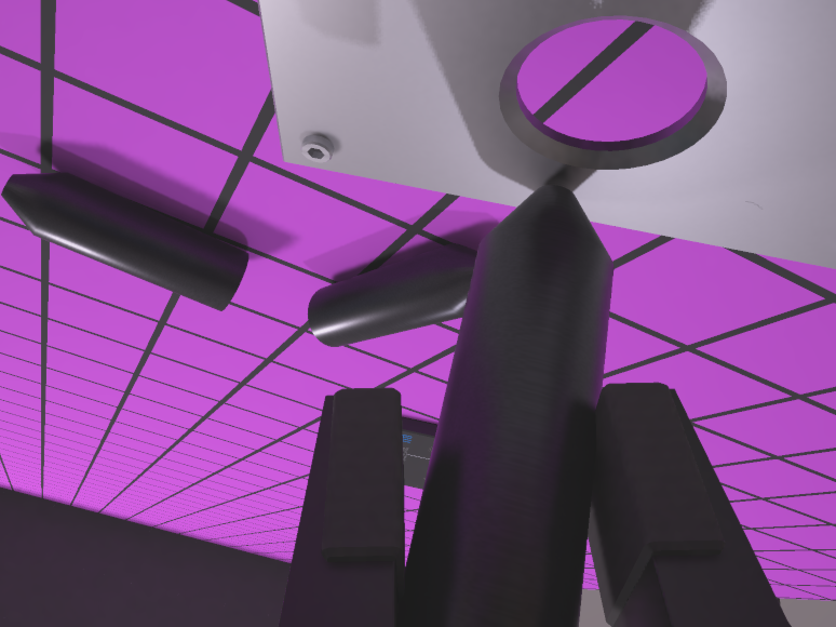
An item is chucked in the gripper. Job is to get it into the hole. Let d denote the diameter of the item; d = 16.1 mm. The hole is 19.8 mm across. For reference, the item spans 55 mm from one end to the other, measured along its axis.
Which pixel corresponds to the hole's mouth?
[607, 102]

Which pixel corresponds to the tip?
[554, 197]

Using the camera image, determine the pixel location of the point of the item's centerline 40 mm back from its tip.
[499, 530]

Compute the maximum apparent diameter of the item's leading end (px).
43 px

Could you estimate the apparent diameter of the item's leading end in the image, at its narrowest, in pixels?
25 px

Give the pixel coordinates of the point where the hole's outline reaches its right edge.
[706, 105]

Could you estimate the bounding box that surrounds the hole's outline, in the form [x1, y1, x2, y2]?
[514, 30, 708, 160]

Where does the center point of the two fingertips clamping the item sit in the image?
[494, 435]

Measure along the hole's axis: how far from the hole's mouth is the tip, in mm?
1.2 mm

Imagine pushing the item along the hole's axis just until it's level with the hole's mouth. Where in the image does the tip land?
[555, 190]

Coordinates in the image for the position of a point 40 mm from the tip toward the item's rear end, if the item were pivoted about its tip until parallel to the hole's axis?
[524, 536]

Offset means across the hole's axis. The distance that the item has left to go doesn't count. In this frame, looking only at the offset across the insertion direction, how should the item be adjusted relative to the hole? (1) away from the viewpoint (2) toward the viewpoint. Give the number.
2

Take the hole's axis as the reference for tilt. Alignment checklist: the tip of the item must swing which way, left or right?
left

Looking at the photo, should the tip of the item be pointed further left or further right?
It should be pointed further left.

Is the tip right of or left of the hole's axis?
Left

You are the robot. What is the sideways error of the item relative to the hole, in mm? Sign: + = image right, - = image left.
-5.2 mm

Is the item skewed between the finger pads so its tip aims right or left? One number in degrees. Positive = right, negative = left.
15

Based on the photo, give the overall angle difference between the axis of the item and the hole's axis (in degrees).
3 deg
